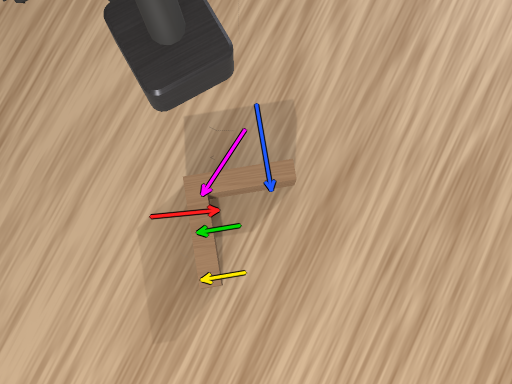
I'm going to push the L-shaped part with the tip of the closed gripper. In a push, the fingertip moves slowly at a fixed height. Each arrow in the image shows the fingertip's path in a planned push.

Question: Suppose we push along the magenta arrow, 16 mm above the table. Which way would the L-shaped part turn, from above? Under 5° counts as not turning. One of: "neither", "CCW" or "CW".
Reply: CCW
